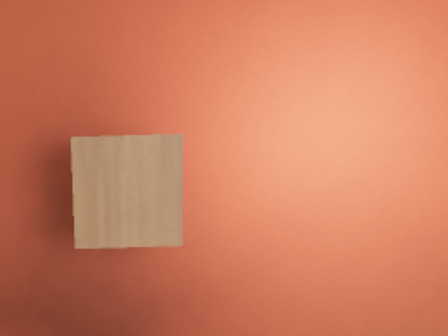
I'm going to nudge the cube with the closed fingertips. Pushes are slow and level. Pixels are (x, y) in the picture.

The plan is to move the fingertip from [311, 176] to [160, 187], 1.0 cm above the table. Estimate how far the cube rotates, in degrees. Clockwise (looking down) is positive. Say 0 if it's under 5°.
0
